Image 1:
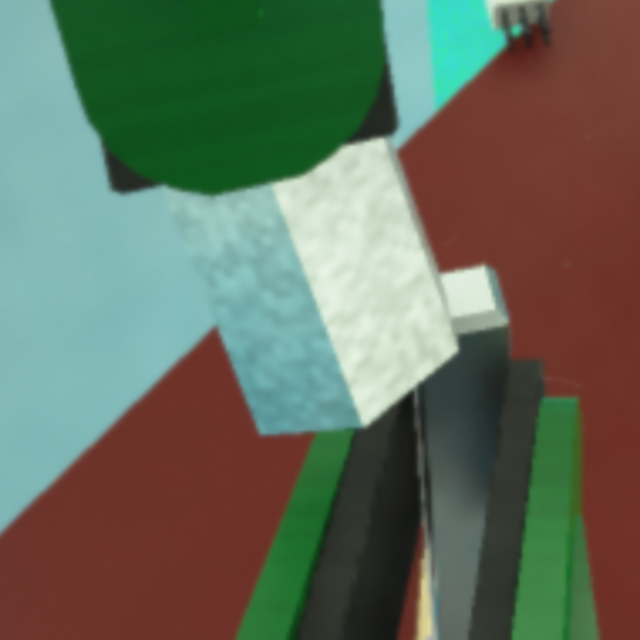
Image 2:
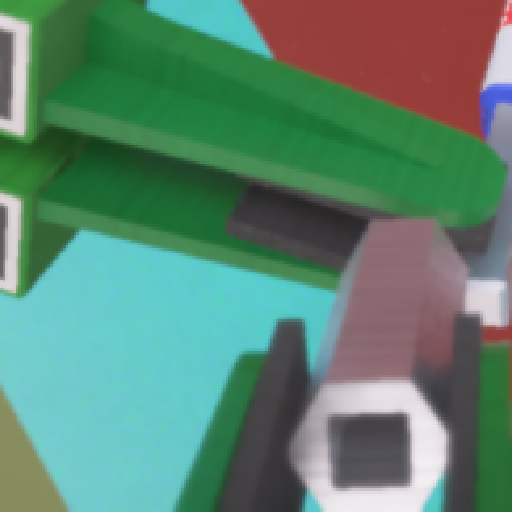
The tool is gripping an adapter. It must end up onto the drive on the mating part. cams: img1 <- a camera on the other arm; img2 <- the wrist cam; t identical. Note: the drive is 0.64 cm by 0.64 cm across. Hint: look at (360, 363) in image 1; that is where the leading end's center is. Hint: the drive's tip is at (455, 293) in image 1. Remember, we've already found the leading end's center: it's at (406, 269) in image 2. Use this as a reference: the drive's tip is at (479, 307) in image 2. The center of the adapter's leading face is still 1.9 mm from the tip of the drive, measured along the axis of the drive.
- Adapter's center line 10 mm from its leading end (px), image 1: (306, 220)
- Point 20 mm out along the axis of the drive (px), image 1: (439, 28)
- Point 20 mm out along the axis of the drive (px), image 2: (443, 479)
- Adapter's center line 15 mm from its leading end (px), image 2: (388, 358)
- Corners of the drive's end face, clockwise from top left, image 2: (454, 288), (501, 291), (503, 327), (457, 324)
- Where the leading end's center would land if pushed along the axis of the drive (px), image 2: (410, 256)
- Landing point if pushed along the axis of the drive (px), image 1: (363, 390)
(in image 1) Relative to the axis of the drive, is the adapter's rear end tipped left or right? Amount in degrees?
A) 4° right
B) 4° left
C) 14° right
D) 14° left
D
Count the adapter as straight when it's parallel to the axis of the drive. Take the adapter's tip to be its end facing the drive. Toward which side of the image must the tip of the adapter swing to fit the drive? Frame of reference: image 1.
Left
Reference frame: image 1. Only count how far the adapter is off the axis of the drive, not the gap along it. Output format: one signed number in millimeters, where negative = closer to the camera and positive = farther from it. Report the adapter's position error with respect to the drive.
-7.8
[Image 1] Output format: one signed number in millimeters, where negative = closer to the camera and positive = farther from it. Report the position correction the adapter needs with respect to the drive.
7.8
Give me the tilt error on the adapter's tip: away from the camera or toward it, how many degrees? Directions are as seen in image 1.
Toward the camera, 8°
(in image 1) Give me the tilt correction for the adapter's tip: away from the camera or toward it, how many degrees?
Away from the camera, 8°
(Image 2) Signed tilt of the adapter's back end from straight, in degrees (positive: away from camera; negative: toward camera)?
-15°
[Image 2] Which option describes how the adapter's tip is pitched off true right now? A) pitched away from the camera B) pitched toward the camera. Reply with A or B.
A
